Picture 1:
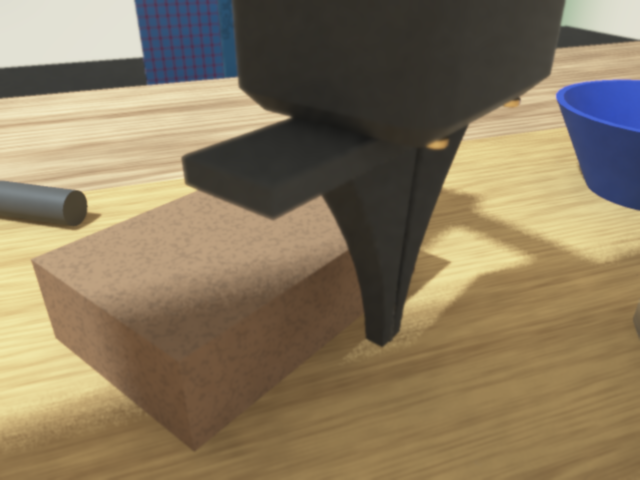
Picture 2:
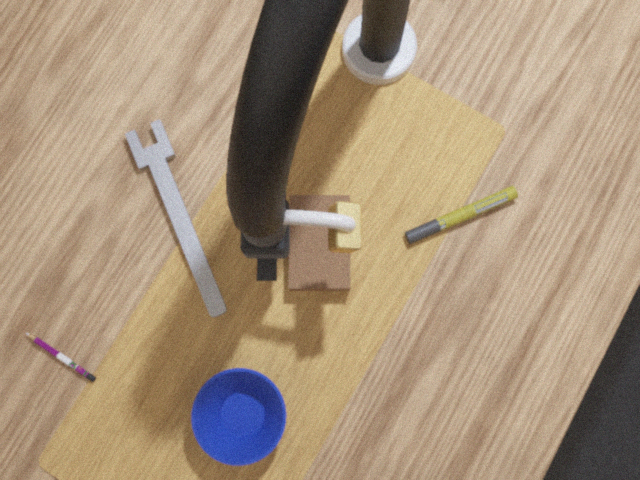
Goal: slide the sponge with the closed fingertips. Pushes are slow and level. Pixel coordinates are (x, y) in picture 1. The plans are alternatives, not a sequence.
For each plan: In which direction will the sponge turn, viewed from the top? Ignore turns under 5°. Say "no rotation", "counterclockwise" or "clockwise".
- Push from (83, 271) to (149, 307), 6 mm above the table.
counterclockwise
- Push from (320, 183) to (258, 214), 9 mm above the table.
counterclockwise
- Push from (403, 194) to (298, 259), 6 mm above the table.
no rotation
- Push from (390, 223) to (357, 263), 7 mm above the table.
clockwise
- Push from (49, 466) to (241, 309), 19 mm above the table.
counterclockwise
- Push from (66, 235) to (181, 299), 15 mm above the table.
counterclockwise
